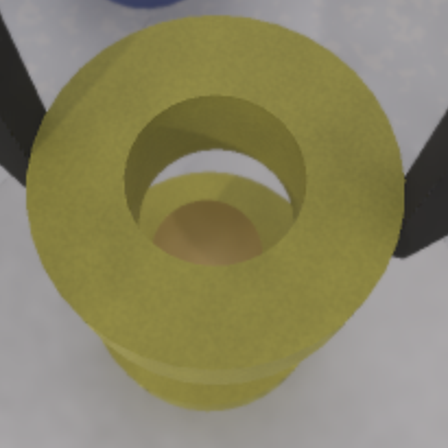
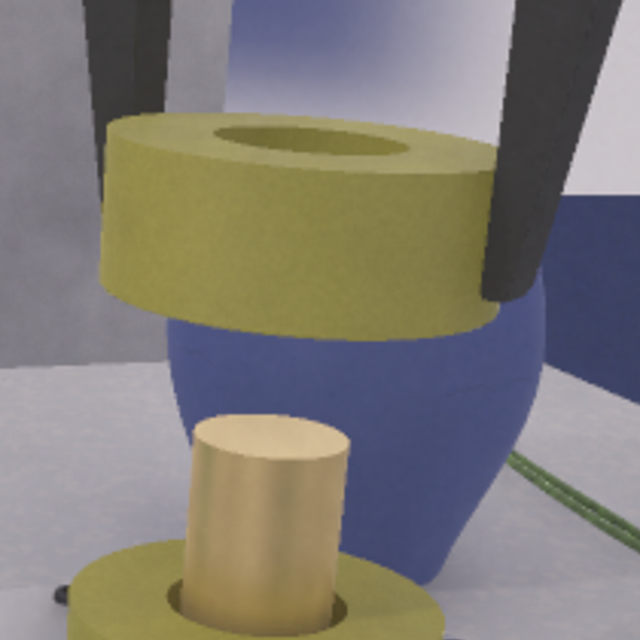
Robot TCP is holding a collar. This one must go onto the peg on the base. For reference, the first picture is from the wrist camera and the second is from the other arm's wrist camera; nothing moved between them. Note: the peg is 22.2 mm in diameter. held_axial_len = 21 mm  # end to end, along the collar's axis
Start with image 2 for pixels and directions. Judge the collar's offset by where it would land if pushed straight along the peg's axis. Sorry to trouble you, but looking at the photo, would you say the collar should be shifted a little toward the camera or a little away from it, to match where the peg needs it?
away
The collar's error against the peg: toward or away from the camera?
Toward
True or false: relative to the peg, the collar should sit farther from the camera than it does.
True
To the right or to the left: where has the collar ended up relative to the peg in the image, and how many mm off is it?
To the right, 1.8 mm
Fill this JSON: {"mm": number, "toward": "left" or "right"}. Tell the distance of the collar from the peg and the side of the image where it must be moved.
{"mm": 1.8, "toward": "left"}
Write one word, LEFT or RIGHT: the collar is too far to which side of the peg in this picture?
RIGHT
